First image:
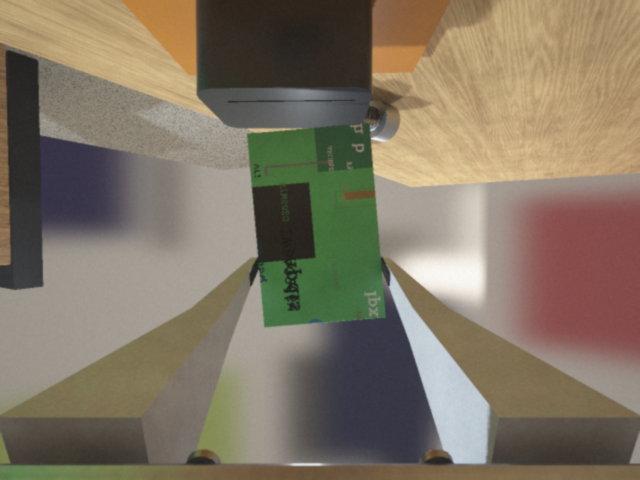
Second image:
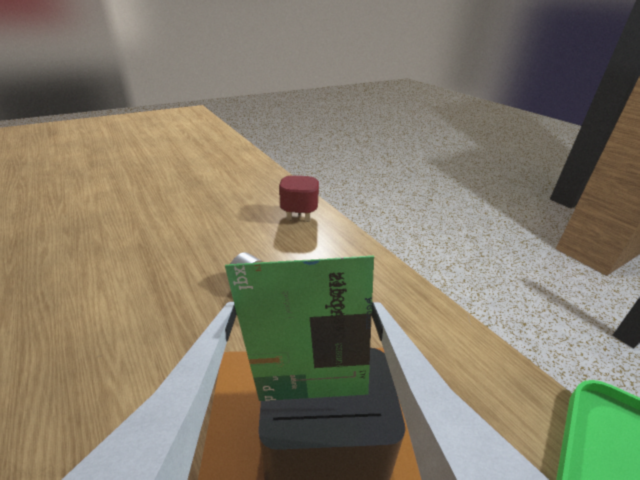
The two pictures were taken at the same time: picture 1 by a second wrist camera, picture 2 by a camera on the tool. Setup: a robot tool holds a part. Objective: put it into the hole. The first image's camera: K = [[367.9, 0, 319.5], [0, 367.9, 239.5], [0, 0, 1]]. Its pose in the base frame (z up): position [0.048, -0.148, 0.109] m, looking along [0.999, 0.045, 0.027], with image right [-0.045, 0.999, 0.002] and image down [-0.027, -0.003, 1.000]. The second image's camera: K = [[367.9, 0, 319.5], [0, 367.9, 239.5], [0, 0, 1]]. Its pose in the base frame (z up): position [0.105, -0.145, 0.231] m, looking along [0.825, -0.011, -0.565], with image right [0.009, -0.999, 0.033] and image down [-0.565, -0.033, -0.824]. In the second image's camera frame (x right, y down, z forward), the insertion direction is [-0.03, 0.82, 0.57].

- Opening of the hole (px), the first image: (291, 101)
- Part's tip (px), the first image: (308, 128)
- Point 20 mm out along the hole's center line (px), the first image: (291, 148)
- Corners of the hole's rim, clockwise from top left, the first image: (228, 101), (353, 99), (353, 101), (229, 102)
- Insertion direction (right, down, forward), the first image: [0.00, -1.00, -0.03]
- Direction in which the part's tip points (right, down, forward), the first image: [-0.09, -1.00, -0.02]
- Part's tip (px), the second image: (313, 397)
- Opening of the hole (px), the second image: (327, 416)
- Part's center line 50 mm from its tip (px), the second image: (306, 328)
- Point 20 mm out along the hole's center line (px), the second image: (329, 393)
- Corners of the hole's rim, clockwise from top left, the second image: (274, 417), (379, 413), (380, 416), (274, 420)
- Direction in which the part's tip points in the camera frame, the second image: [0.05, 0.82, 0.57]
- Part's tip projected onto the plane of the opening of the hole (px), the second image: (313, 409)
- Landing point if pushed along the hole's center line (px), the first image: (308, 104)
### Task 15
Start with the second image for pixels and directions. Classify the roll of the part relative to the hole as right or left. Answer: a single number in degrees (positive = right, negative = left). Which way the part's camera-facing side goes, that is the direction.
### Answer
-1
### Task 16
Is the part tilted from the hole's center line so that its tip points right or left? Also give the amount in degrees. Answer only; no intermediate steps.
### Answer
Right, 5 deg
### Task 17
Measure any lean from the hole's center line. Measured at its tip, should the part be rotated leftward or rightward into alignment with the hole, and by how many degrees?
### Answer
Leftward, 5°
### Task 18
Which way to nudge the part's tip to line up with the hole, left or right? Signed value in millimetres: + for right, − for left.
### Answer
7
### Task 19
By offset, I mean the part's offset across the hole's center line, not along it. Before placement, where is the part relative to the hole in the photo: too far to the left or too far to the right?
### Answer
It's too far to the left.
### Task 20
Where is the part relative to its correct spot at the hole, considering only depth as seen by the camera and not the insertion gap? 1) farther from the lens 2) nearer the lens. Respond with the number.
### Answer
1
